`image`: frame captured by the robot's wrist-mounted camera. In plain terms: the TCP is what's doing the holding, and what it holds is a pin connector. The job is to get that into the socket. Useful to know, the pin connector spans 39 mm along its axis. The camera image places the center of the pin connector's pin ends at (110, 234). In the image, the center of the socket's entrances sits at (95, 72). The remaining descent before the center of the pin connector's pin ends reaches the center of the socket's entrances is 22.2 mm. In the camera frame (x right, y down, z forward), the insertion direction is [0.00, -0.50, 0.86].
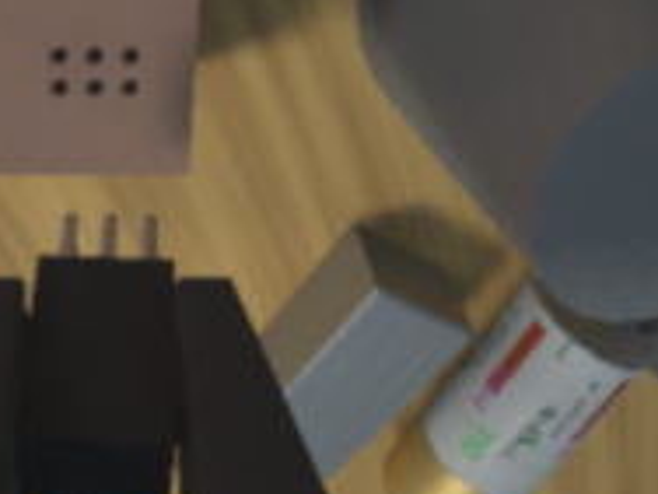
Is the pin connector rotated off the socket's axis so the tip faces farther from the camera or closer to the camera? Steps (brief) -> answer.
If it were straight, the pin connector would be seen about 36° from end-on
It's seen about 40° from end-on
Its tail end leans 40 - 36 = 4° farther from the camera, so its tip points closer to the camera
Answer: Closer
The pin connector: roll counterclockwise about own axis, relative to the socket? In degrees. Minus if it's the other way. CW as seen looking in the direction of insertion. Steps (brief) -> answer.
Across its tip, its midline runs from (66, 232) to (154, 235)
Matched to the socket, that would run from (66, 232) to (154, 235)
So it's rolled about 0°
Answer: 0
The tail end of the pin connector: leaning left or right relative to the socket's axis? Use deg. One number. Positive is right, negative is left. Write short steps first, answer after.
Tip at (110, 234)
30 mm back along its center line: (97, 411)
If it were straight, that would be at (112, 398)
The difference has a component of 14.6 px left
At about 9.38 px/mm, that's 14.6 / 9.38 = 1.6 mm
Its tail end leans asin(1.6 / 30) = 3° that way, so its tip points right
Answer: -3
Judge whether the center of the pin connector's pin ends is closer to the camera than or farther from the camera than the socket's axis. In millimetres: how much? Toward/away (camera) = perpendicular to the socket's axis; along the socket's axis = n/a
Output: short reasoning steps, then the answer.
Tip at (110, 234), socket at (95, 72)
Gap along the axis ≈ 22.2 mm
Pushed straight in, it lands at (109, 146)
Its miss has a component of 74.1 px farther from the camera
Scale that way ≈ 6.02 px/mm
Offset = 74.1 / 6.02 = 12.3 mm
Answer: 12.3 mm farther
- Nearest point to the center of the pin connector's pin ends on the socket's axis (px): (94, 153)
